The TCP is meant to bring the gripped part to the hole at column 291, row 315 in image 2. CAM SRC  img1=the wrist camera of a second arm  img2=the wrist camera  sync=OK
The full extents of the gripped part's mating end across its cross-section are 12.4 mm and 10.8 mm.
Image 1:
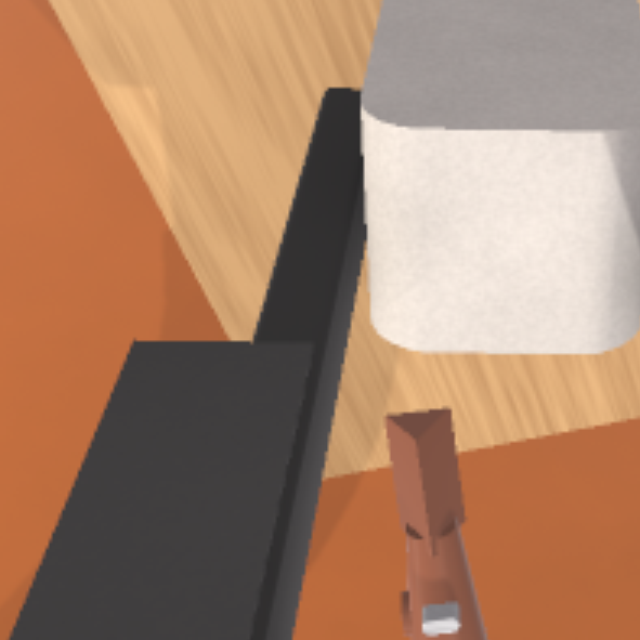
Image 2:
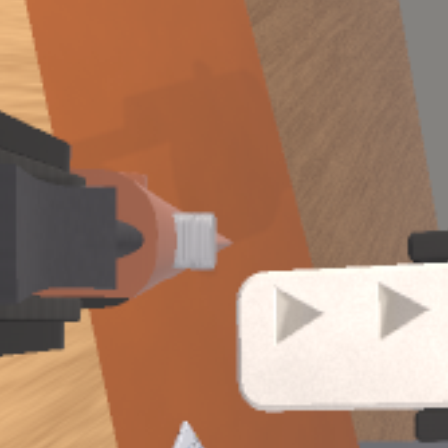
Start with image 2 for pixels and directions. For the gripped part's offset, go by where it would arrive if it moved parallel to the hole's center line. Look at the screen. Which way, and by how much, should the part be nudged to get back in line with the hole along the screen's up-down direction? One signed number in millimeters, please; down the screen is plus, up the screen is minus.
+10.4 mm
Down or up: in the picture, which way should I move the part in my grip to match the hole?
down
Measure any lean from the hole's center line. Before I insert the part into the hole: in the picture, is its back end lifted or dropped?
Dropped
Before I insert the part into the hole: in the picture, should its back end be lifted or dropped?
Lifted
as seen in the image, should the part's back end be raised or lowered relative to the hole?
it should be raised.
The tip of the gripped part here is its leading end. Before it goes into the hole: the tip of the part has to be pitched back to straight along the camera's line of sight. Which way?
Toward the lens
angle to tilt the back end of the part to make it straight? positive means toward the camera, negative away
-11.8°
